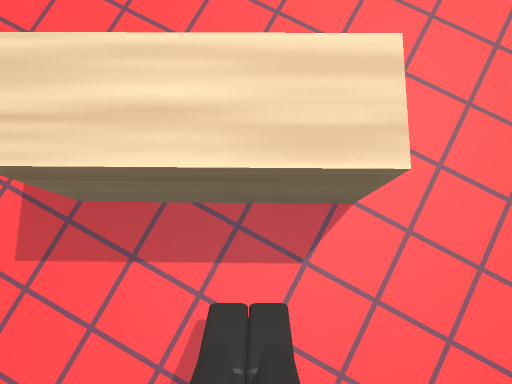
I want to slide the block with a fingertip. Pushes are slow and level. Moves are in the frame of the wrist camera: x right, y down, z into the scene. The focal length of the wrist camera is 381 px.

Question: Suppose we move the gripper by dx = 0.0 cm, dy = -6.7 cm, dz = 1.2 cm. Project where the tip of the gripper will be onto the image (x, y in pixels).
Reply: (248, 49)

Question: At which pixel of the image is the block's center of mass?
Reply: (207, 134)

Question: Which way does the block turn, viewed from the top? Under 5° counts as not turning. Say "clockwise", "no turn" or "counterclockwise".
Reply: counterclockwise

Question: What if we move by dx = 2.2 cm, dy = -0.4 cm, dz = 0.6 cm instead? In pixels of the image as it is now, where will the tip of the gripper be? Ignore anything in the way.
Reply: (340, 296)
